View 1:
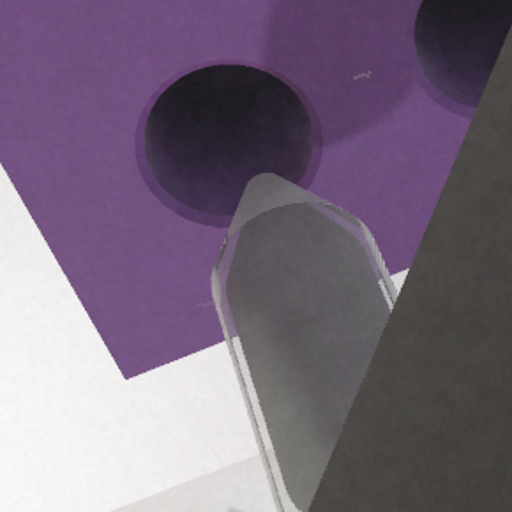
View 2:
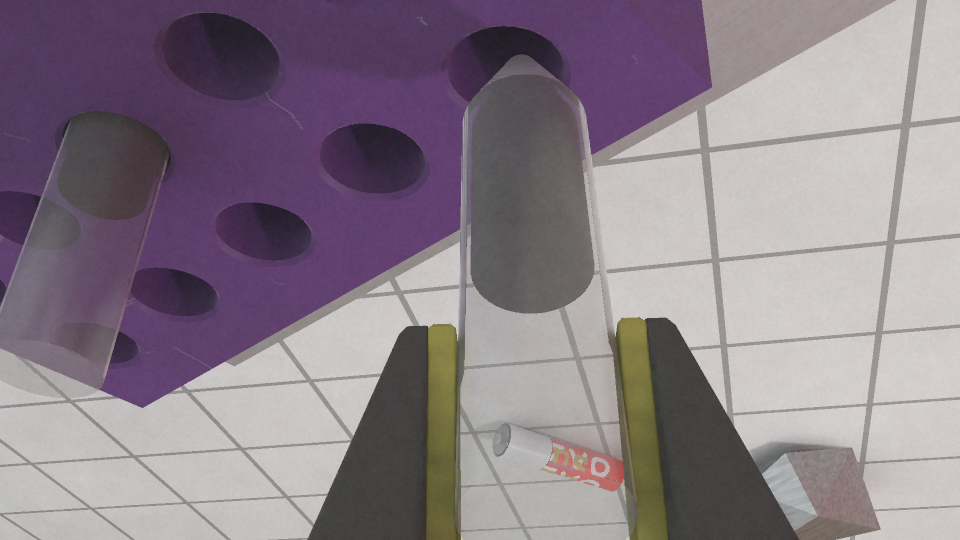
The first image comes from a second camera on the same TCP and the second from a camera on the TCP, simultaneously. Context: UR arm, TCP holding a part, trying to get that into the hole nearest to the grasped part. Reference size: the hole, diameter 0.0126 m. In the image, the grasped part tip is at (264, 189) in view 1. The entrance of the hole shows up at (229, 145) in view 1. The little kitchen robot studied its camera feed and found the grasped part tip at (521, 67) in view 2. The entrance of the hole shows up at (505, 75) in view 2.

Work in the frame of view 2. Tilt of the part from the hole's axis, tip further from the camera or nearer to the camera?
further

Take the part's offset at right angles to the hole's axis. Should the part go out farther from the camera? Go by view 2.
Yes

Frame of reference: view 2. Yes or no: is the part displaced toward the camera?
Yes

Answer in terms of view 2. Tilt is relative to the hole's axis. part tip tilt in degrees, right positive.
-2

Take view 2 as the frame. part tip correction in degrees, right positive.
2

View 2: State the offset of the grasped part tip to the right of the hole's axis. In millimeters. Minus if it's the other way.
1.6

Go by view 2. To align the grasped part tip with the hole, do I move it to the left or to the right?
left
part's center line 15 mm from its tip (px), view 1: (309, 310)
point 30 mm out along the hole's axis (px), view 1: (235, 365)
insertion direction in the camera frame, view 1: [-0.10, -0.46, 0.88]
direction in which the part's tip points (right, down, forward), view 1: [-0.26, -0.55, 0.80]
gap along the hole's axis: 2.1 mm
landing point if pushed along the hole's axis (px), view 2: (521, 52)
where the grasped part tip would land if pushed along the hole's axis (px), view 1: (264, 176)

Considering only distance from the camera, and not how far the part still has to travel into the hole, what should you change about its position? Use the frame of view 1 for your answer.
Move it closer to the camera

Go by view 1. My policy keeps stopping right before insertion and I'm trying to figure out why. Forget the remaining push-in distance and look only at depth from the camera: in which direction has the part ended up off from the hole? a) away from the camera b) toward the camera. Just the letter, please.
a
